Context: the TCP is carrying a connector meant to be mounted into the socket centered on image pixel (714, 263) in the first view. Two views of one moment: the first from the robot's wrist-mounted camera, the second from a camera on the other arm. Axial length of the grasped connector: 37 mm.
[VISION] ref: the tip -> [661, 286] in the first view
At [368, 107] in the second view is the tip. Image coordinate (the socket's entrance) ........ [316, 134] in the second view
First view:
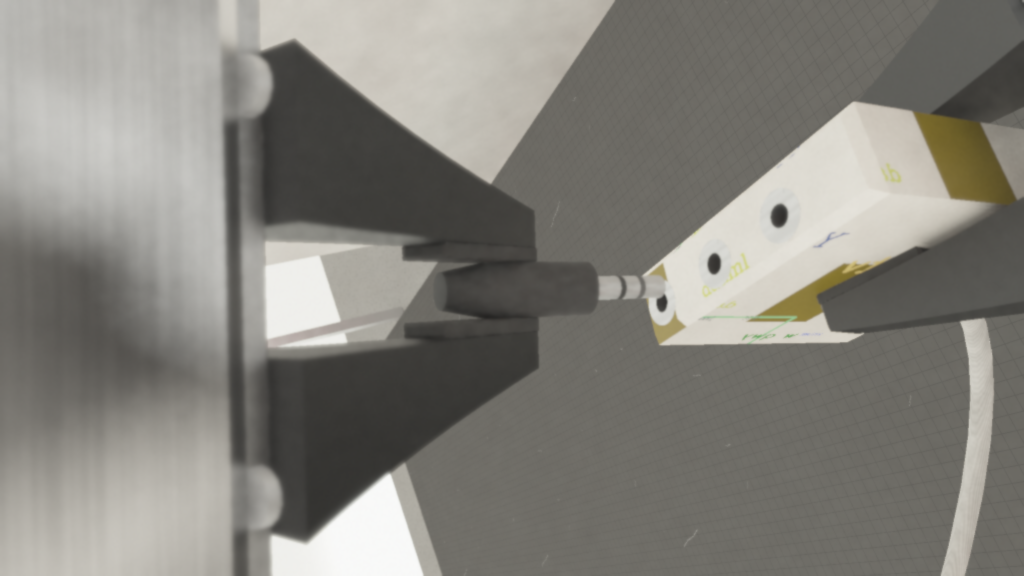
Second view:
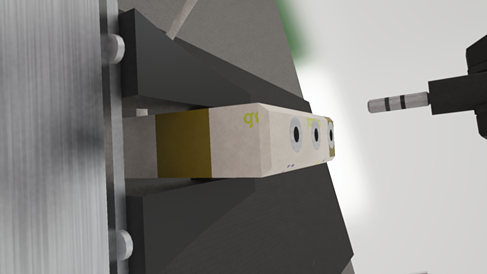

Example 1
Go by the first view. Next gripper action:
Swing the connector's back end 2° toward the top of the picture and 2° to the far side, pivoting on its tip. Move the connector 4.0 mm toward the top of the picture and 5.8 mm to the far side. Then guide it straight in.
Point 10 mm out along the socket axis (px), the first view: [666, 261]
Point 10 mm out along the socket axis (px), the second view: [352, 132]
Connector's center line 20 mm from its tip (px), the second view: [459, 94]
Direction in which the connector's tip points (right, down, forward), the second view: [-0.87, 0.11, 0.48]
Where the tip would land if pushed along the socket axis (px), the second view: [311, 112]
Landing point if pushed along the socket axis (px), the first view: [736, 288]
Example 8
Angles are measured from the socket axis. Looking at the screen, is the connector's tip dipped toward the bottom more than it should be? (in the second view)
Yes
